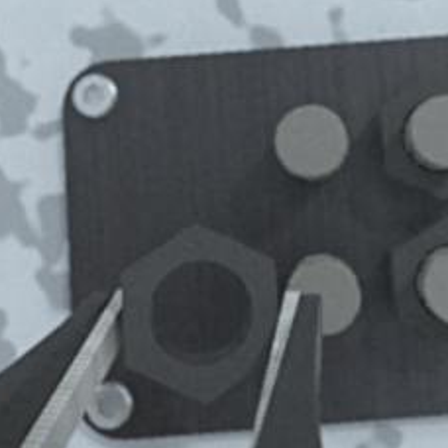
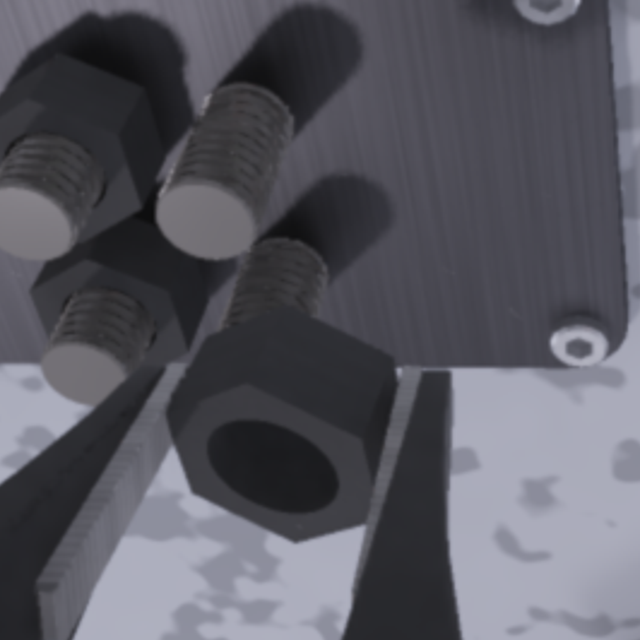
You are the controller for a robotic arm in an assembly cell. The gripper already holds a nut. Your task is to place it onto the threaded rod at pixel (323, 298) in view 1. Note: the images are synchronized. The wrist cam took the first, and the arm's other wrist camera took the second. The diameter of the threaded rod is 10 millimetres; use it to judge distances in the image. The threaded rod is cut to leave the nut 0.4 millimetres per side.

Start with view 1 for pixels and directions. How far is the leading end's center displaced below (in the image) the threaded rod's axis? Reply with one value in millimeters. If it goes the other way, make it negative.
-1.0

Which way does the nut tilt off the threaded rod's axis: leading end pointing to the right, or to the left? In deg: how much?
Left, 7°

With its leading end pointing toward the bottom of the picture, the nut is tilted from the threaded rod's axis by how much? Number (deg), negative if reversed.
1
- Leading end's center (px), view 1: [200, 305]
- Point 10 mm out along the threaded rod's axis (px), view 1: [323, 306]
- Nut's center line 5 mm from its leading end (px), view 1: [201, 309]
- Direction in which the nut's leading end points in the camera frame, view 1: [-0.12, 0.14, 0.98]
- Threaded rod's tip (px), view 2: [204, 222]
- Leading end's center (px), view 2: [309, 384]
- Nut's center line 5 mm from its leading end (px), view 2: [288, 432]
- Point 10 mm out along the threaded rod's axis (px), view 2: [172, 297]
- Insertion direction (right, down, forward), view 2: [0.13, -0.56, 0.82]
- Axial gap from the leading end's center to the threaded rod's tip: 18.0 mm
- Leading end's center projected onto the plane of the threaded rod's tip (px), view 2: [351, 238]
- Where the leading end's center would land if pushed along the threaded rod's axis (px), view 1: [217, 290]

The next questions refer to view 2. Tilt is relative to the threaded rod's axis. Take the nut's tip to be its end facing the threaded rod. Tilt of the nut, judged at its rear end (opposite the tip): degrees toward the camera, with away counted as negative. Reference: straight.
-4°
